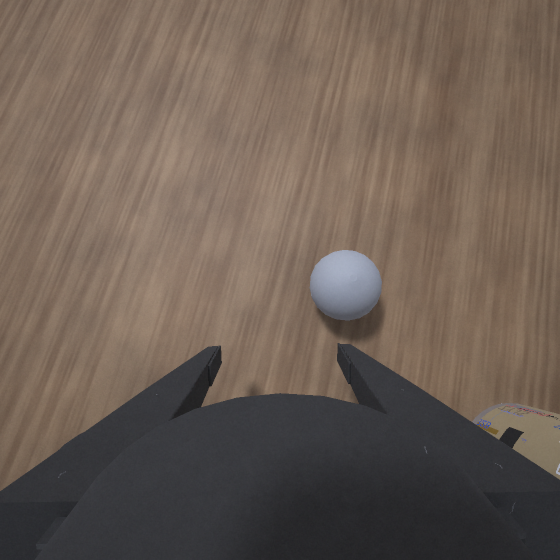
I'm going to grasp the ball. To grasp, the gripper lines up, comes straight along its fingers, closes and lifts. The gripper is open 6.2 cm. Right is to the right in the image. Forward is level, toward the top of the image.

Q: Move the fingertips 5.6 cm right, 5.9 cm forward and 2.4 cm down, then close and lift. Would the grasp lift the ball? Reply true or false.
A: false

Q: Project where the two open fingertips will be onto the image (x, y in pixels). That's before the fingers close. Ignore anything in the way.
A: [316, 259] and [411, 257]

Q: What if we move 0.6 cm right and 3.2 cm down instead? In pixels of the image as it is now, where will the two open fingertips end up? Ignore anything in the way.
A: [240, 351] and [337, 350]

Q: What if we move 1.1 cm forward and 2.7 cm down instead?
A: [230, 334] and [328, 332]

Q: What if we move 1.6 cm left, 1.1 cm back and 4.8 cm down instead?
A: [210, 368] and [300, 366]

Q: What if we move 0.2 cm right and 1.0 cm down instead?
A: [228, 353] and [337, 351]
